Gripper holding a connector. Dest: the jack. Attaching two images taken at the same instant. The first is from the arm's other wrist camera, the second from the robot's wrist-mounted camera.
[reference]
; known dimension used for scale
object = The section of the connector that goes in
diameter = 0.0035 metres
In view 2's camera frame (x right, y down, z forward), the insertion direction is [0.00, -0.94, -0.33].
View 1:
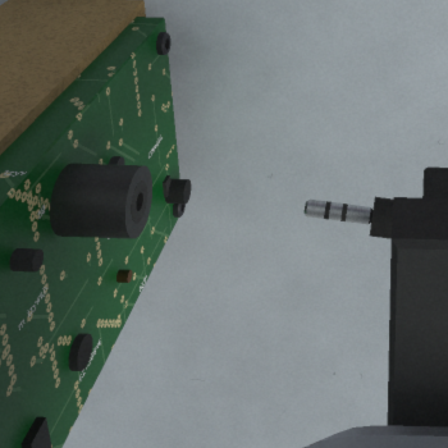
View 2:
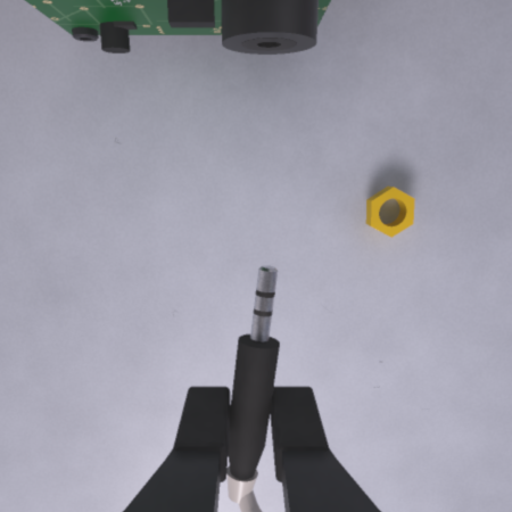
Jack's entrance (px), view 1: x=139, y=201
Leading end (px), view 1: x=305, y=207
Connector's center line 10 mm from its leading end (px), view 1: x=353, y=213
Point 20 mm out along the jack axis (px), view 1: x=235, y=205
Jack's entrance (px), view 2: x=269, y=44
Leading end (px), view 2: x=268, y=266
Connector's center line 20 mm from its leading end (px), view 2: x=255, y=370
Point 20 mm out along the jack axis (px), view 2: x=267, y=180
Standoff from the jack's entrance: 35 mm
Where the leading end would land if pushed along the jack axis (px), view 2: x=272, y=43
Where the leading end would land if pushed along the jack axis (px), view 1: x=138, y=201

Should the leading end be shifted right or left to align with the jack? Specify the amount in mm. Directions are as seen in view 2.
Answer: 0 mm

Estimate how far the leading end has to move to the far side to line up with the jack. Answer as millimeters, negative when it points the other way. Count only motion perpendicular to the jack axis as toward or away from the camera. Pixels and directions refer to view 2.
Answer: 1

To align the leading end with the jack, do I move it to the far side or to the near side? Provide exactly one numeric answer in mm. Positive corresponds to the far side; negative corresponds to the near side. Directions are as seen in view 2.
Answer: 1

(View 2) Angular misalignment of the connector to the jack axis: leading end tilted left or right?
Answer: Right

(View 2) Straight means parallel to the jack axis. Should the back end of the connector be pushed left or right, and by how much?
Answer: Right, 6°
